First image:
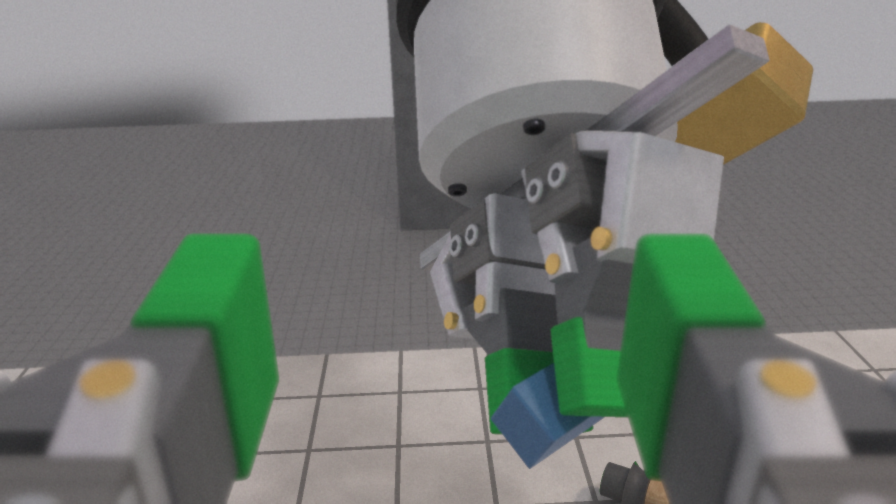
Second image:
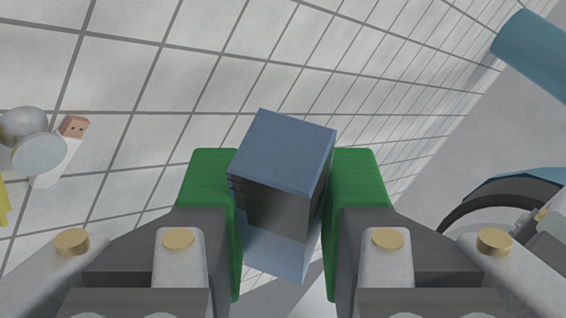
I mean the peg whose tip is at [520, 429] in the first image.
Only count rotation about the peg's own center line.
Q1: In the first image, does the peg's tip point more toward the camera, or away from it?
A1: toward
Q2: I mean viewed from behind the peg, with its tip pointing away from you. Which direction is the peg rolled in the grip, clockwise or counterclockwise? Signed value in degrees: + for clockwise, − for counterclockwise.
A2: 21
